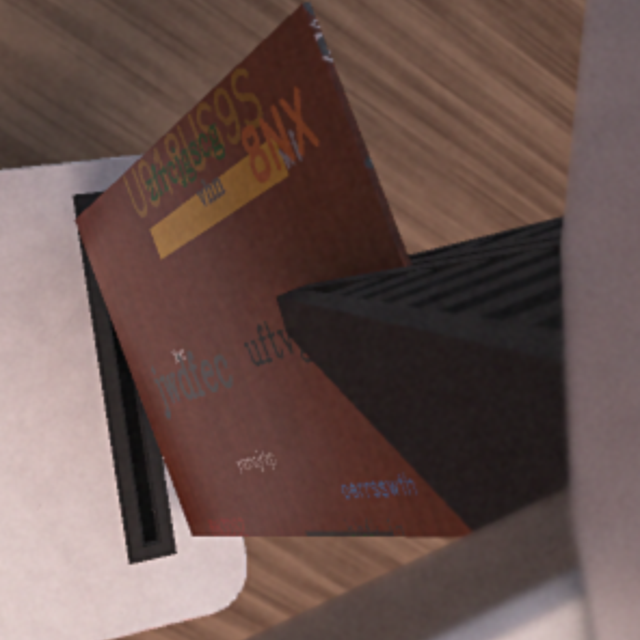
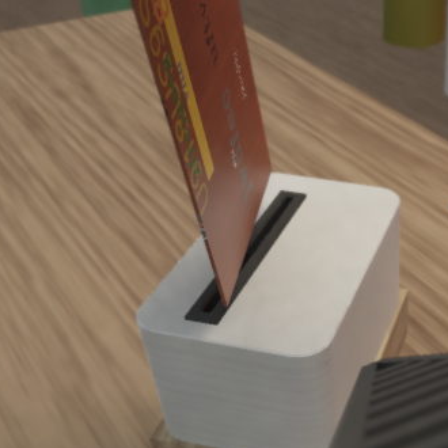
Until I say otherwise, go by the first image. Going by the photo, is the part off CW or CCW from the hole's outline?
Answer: It's off 9.7° CCW.

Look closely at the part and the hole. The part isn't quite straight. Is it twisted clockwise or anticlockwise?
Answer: anticlockwise

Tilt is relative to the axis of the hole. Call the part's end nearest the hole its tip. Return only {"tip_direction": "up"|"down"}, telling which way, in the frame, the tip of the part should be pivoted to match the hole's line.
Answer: {"tip_direction": "up"}

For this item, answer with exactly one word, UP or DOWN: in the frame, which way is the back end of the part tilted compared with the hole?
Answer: UP
